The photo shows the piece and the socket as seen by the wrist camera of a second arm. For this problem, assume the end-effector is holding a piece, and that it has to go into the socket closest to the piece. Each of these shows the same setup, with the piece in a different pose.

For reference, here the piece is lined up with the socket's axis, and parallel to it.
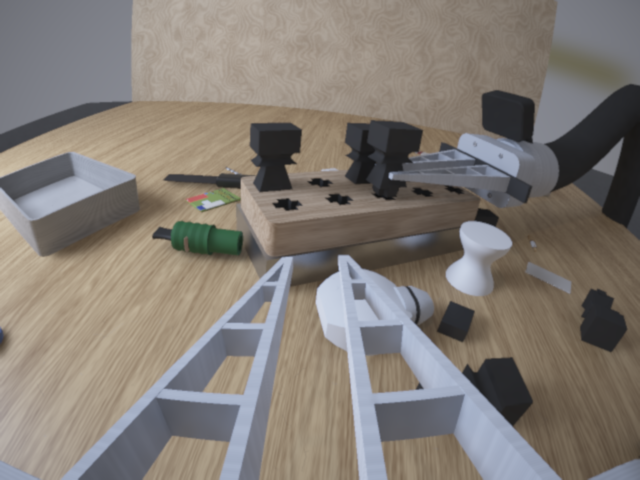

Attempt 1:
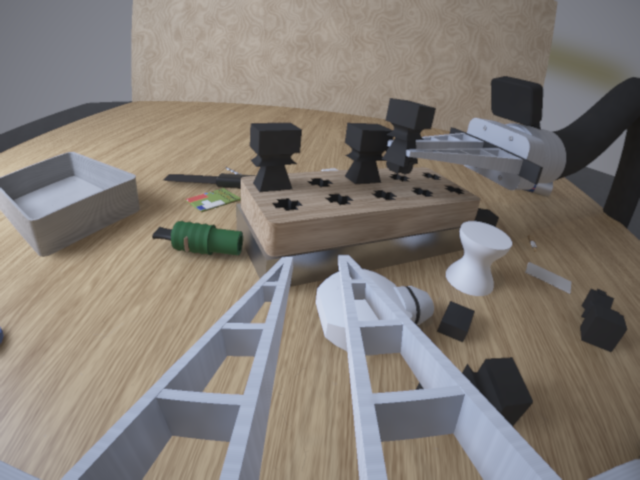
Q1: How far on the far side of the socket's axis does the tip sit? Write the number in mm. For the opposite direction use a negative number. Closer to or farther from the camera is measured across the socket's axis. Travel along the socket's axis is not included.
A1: +7.2
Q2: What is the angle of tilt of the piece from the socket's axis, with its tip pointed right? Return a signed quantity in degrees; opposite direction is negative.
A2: -3
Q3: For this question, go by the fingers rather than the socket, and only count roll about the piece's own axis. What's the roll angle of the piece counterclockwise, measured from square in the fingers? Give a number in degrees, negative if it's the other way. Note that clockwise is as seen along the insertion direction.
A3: +24
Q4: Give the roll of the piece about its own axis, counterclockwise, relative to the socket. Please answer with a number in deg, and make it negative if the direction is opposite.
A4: +24
